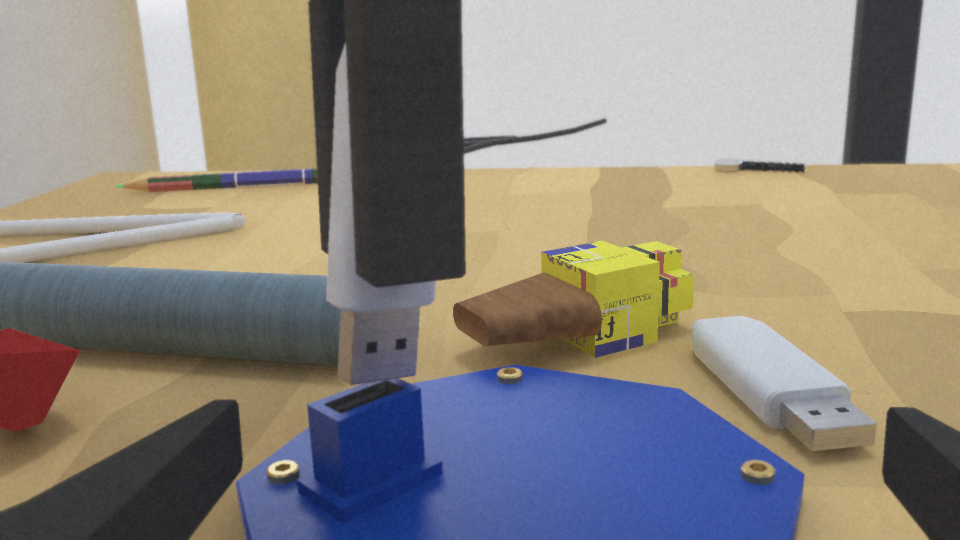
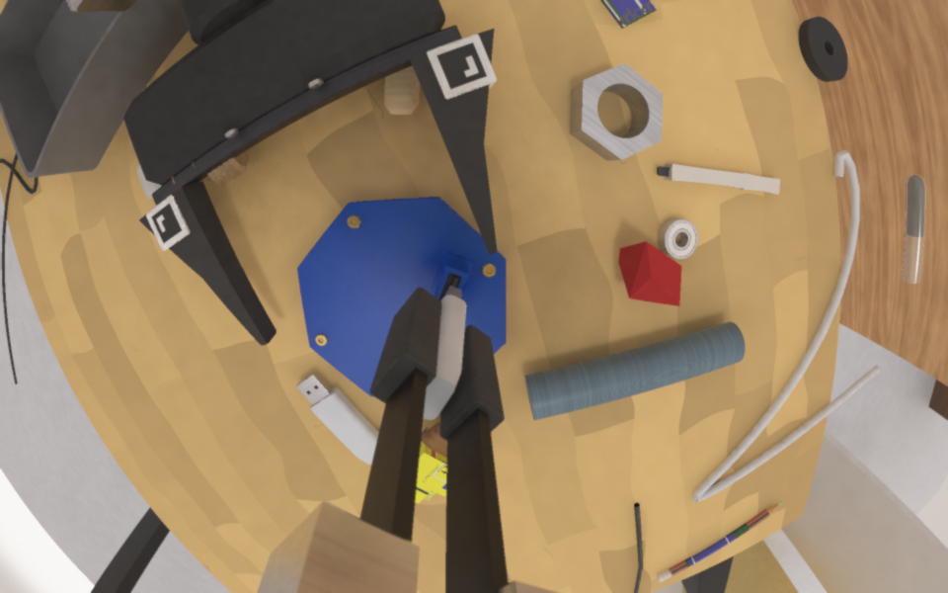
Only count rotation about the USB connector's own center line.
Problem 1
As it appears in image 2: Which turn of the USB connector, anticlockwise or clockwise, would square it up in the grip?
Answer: clockwise
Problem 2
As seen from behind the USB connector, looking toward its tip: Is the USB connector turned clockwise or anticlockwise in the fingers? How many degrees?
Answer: anticlockwise, 12.1°
